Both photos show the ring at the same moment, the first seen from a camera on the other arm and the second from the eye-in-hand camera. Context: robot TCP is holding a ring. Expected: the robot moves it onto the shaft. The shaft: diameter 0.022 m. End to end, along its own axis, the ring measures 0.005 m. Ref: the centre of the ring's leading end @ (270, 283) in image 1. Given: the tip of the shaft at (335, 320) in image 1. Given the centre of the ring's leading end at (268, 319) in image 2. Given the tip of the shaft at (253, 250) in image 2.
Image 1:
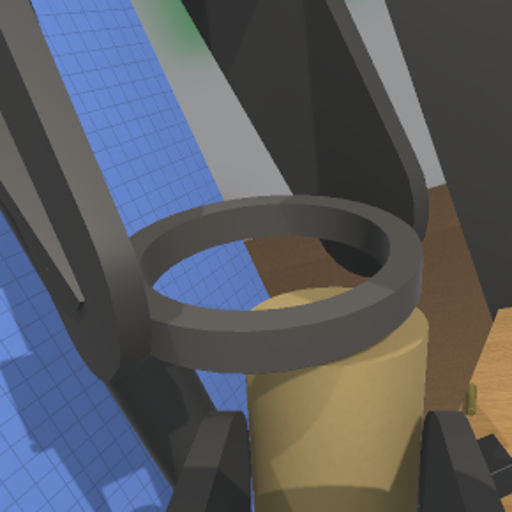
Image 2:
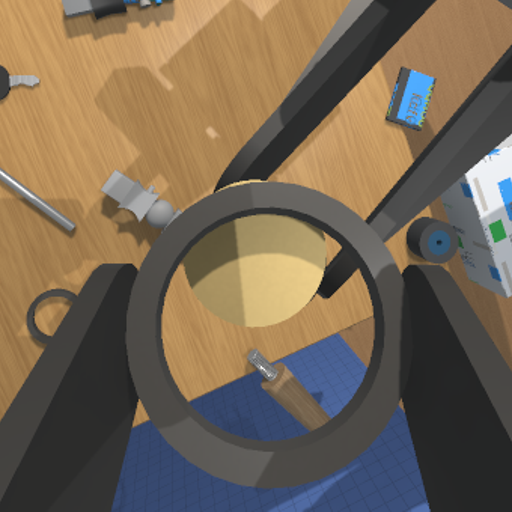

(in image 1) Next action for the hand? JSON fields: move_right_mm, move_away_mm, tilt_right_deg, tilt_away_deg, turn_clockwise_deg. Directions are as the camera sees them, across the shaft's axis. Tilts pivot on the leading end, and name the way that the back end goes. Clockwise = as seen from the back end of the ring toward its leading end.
{"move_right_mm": 7.8, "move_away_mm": -6.1, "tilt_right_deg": 2, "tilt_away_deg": 7, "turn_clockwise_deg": 0}
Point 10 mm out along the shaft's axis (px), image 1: (335, 240)
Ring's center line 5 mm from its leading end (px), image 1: (267, 247)
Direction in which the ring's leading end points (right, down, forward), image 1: [0.03, 0.88, 0.47]
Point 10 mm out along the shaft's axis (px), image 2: (247, 247)
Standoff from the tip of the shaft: 2.6 mm
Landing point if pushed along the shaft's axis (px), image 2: (269, 317)
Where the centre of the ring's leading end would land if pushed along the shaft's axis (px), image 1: (271, 302)
